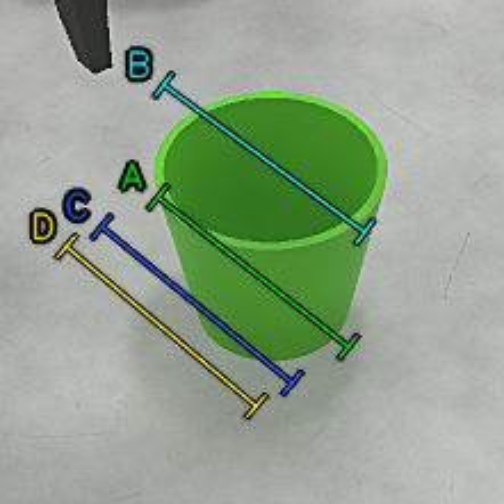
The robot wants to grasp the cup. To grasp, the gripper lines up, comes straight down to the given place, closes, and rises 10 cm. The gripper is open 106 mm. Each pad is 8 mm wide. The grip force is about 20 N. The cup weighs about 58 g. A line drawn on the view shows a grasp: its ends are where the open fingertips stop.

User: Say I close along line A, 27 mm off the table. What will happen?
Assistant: It's held firmly, and lifts cleanly.
